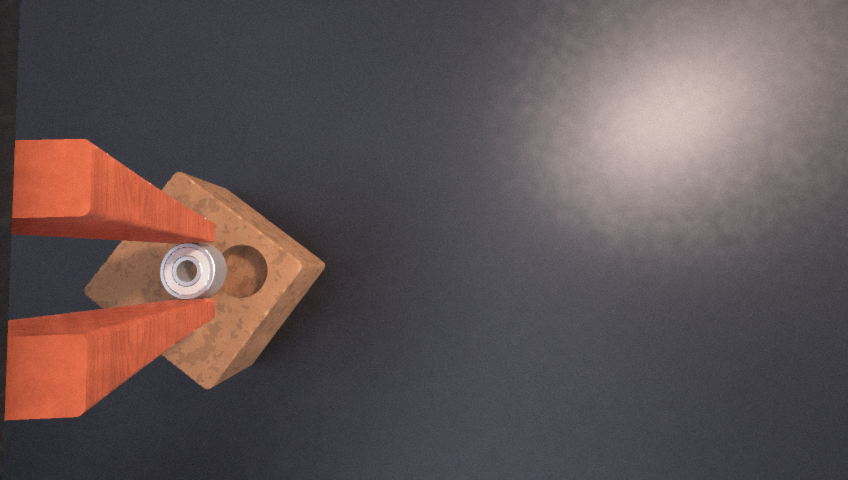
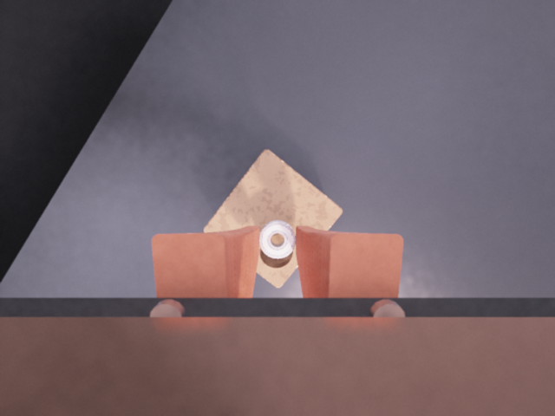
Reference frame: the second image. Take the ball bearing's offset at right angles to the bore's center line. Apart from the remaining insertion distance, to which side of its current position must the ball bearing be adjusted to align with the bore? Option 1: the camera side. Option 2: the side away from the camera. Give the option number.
2

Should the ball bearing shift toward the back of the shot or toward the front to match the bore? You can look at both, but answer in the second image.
Toward the back
